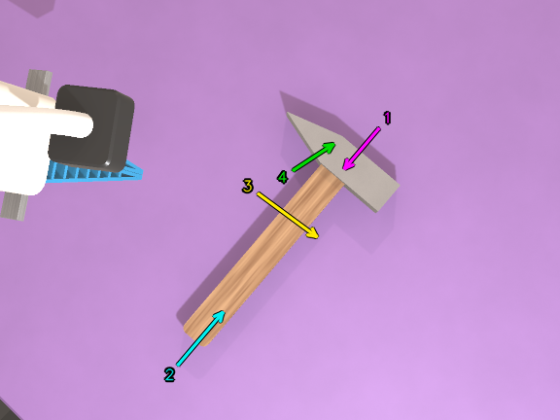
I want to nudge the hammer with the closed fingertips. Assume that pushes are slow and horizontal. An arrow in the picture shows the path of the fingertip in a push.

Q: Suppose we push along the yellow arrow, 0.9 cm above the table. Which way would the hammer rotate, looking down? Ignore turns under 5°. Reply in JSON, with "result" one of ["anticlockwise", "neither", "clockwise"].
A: {"result": "anticlockwise"}
